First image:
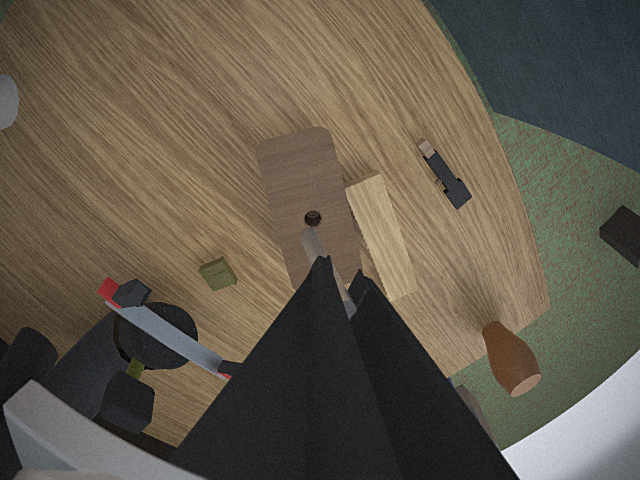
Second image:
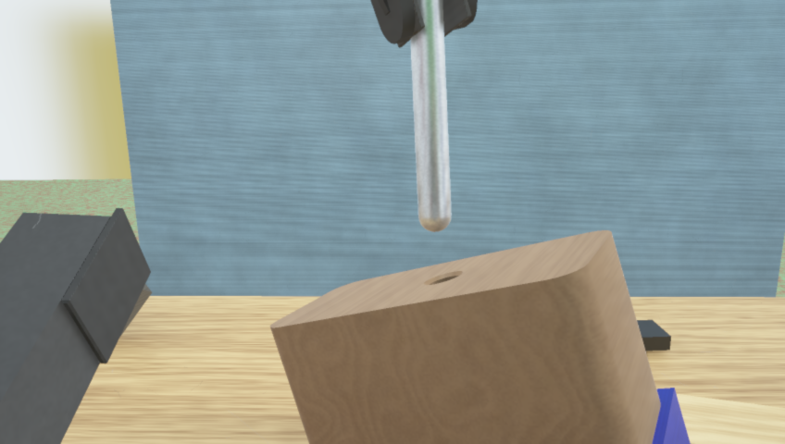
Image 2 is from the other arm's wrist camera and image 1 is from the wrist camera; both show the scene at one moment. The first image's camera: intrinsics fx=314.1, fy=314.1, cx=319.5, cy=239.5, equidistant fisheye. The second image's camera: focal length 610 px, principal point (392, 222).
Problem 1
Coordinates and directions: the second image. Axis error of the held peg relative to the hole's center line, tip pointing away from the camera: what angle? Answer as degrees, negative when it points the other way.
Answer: -1
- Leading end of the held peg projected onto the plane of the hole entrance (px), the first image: (307, 227)
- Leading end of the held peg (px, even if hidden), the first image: (306, 232)
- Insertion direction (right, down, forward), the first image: [-0.02, -0.22, 0.98]
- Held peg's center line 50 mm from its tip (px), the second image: (428, 55)
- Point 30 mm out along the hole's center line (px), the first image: (312, 227)
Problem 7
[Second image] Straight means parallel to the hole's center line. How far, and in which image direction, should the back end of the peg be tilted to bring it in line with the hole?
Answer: 15° to the left
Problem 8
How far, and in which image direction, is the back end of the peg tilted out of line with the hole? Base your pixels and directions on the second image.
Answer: 15° to the right
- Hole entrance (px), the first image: (312, 218)
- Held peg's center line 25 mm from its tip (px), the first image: (314, 249)
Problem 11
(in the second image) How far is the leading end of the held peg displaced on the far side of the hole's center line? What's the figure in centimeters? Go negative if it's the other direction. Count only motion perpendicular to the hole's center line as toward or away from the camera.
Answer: -0.6
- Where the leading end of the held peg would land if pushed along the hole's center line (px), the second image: (450, 280)
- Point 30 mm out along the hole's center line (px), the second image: (413, 182)
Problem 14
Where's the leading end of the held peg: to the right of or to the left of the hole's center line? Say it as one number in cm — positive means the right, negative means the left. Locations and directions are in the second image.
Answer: 0.2
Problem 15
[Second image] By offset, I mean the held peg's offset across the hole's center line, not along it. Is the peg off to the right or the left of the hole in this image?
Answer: The right
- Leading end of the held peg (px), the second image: (435, 231)
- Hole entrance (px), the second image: (443, 278)
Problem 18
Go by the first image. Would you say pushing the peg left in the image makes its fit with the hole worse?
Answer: Yes
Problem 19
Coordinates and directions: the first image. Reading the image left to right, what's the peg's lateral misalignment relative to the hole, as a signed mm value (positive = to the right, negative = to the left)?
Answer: -3 mm
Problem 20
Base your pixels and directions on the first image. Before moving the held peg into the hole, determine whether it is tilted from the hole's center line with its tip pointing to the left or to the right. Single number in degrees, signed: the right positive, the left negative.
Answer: -10
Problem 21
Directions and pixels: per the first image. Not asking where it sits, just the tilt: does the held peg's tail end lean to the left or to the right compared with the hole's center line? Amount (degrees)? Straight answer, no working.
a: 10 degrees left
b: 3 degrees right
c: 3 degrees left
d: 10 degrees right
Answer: d
